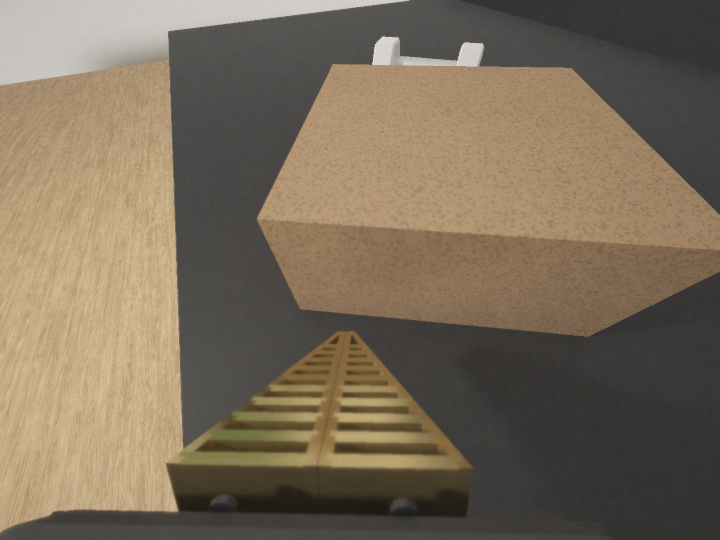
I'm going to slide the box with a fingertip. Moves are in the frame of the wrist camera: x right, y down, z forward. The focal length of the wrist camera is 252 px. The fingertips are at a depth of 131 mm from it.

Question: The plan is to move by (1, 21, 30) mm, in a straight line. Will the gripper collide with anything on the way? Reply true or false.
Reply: false

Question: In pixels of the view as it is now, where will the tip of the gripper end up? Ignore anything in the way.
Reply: (350, 362)

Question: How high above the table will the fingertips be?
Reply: 18 mm

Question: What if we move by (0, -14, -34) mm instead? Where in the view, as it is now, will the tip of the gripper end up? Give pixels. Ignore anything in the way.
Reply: (342, 334)

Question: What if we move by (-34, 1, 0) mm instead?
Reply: (281, 344)

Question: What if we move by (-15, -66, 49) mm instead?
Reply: (329, 231)

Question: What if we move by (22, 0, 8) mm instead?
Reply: (386, 339)
